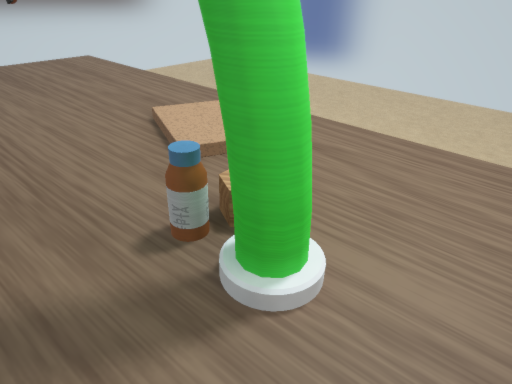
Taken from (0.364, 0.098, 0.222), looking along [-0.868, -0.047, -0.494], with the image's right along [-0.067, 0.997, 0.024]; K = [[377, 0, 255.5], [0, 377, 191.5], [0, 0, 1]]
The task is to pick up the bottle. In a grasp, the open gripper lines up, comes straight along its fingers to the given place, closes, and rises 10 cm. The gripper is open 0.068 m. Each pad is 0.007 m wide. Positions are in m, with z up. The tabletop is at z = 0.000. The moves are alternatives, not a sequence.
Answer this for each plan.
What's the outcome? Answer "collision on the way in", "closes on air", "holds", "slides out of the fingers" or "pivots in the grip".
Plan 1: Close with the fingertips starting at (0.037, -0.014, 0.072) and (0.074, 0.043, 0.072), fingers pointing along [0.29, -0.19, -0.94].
holds
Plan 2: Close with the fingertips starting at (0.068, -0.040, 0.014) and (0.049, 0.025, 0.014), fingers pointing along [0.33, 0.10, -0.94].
collision on the way in
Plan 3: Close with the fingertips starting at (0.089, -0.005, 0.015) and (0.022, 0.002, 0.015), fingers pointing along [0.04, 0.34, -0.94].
slides out of the fingers
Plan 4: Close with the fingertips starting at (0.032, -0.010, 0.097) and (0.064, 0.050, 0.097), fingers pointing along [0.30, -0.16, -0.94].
closes on air
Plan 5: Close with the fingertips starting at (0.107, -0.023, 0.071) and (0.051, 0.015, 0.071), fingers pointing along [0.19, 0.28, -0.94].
collision on the way in
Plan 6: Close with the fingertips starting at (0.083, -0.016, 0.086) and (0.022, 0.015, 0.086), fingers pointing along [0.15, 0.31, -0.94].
closes on air
